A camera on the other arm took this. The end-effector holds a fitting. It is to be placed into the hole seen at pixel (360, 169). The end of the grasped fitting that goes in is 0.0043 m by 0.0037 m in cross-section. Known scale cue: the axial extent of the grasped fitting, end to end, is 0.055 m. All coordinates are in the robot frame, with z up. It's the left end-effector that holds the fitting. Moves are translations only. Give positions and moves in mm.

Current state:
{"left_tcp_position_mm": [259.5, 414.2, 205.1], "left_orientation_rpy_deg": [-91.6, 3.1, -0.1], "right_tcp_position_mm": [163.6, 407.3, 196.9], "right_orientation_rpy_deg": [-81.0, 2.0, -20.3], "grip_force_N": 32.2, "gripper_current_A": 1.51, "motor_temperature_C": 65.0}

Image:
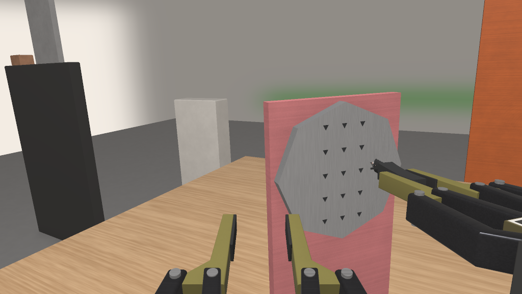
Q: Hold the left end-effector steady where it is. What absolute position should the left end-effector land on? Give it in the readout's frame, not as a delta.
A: [259.5, 414.2, 205.1]
